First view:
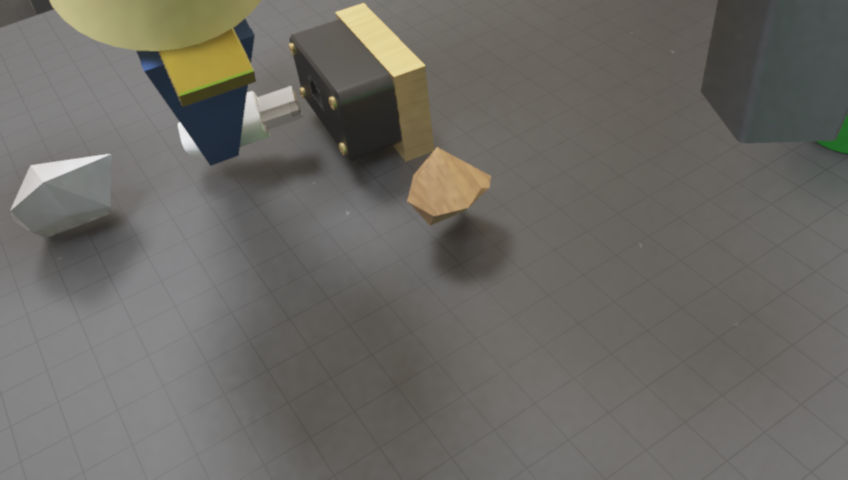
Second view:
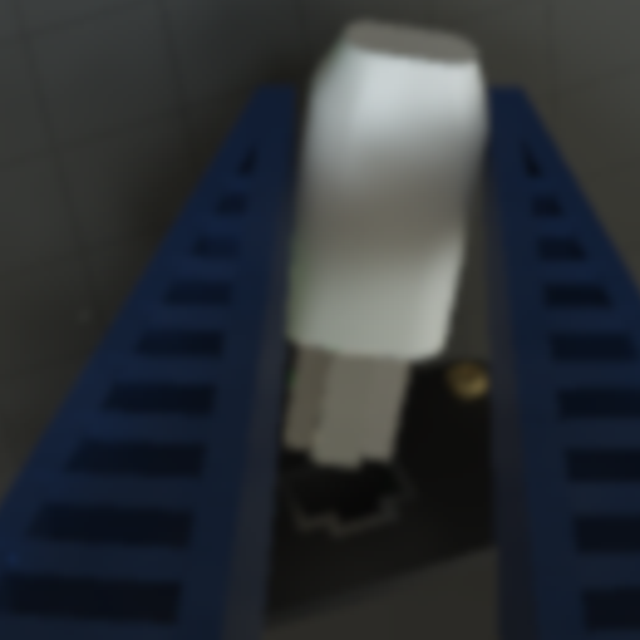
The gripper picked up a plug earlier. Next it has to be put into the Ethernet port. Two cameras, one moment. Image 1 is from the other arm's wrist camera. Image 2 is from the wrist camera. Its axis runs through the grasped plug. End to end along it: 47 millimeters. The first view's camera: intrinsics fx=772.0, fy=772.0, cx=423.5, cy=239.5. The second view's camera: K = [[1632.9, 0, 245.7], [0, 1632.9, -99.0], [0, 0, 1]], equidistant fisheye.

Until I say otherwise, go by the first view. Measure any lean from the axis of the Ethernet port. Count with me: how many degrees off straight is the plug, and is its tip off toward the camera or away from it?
15 degrees, toward the camera.
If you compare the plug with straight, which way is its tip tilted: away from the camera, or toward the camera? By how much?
Toward the camera, 15 degrees
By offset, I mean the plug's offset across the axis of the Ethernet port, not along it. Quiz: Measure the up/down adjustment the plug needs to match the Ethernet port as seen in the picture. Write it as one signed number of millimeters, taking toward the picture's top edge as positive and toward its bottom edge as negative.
+1 mm
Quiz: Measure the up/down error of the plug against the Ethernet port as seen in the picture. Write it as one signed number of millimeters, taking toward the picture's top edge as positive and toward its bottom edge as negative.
-1 mm
